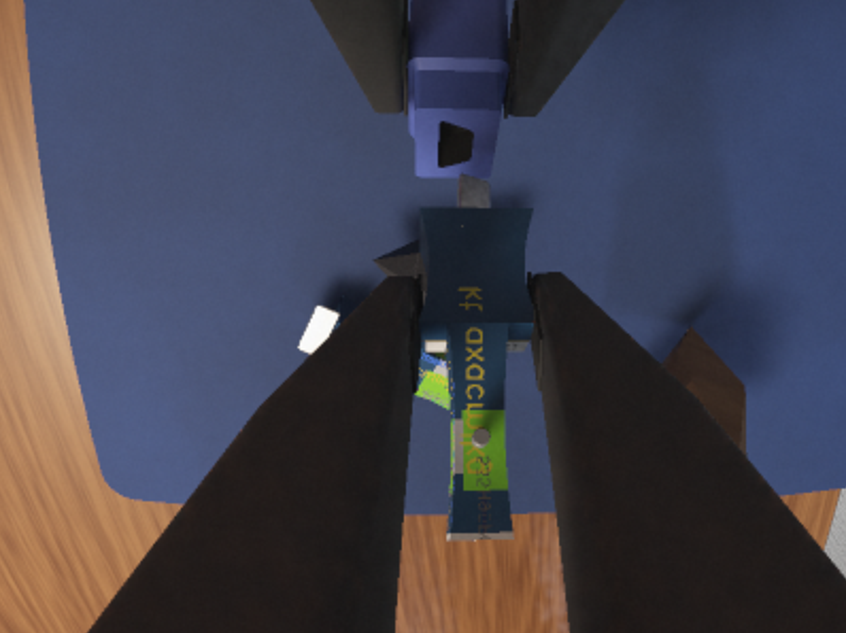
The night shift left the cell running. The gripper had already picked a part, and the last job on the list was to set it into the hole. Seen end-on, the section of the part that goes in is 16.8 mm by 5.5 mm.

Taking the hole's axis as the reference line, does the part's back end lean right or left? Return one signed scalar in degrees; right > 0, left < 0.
1
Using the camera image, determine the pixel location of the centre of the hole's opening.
[455, 146]
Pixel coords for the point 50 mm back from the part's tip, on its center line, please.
[477, 491]
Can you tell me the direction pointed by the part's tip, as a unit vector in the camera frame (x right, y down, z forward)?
[-0.01, -0.92, 0.40]
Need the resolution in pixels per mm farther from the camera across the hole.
2.7
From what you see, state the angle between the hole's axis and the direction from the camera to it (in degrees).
62 deg
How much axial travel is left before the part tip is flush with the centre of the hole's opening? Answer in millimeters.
10 mm
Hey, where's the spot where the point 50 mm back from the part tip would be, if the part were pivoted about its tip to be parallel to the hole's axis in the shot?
[471, 492]
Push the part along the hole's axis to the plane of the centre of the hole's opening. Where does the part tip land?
[472, 144]
